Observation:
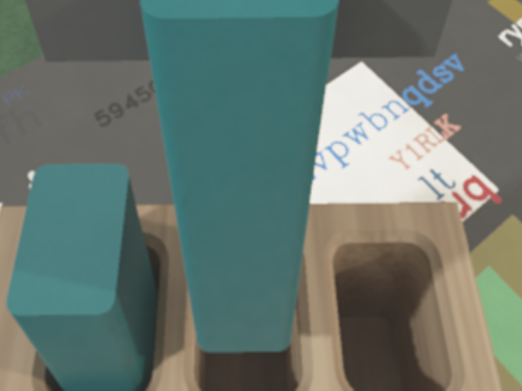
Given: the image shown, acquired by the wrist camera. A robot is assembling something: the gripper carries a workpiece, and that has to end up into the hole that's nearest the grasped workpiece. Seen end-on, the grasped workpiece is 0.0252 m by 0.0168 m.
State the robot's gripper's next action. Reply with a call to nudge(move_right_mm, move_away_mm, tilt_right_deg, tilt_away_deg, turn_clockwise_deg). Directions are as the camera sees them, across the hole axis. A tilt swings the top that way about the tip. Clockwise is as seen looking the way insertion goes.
nudge(1.0, -0.3, 0, 0, 0)
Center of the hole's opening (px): (247, 311)
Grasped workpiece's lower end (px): (243, 277)
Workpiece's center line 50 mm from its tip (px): (241, 137)
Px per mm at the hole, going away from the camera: 5.2
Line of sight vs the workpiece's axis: 20.4°
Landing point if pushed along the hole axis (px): (242, 310)
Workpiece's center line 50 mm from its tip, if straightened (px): (243, 138)
